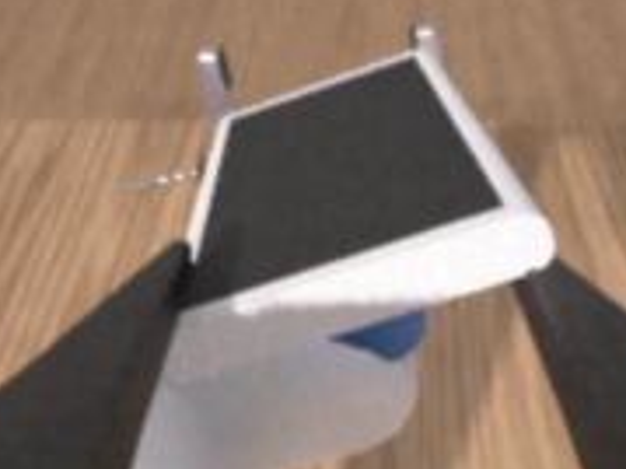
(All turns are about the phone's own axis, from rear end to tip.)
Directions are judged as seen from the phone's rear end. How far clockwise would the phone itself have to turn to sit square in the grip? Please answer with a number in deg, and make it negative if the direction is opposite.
17
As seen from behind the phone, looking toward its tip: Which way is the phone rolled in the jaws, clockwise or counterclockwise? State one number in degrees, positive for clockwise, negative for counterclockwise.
-17
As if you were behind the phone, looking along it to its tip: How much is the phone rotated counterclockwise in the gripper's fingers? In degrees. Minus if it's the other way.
17
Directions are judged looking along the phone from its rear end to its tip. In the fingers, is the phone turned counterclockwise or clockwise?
Counterclockwise
